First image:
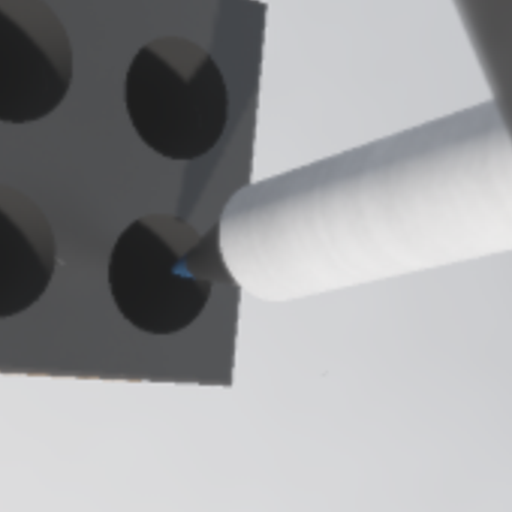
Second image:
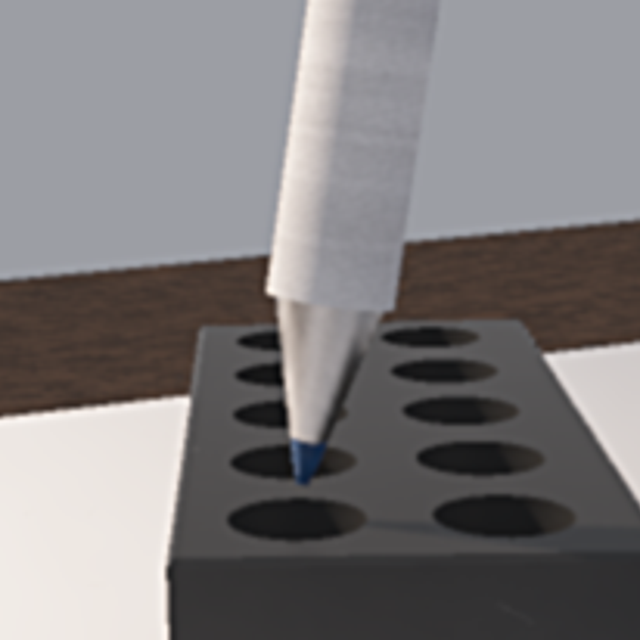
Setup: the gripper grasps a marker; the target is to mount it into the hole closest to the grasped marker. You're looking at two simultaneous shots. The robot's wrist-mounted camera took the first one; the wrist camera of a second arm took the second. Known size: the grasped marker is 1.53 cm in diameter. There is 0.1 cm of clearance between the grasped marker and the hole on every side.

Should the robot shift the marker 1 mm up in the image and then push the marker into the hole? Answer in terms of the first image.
No. That move goes the wrong way. Swing the marker's tail end 10° down in the image and 4° away from the camera, pivoting on its leading end. Move the marker 1 mm down in the image. Then guide it straight in.

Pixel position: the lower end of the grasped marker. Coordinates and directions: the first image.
(177, 268)

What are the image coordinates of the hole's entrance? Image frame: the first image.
(162, 274)

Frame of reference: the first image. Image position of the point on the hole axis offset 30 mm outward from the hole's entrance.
(298, 280)

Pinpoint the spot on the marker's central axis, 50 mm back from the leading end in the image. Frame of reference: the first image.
(411, 201)

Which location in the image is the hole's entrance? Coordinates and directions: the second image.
(297, 518)

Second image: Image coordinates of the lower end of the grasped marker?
(303, 484)

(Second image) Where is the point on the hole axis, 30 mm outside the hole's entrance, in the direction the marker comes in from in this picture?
(291, 277)

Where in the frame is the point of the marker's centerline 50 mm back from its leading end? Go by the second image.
(363, 74)

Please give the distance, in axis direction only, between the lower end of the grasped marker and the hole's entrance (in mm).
4 mm

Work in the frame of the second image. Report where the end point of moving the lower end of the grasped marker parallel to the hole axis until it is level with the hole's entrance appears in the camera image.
(303, 517)

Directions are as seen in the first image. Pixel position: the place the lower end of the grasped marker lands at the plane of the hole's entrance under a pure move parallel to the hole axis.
(160, 268)

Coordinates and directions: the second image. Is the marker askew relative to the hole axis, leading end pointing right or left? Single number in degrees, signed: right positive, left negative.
-9
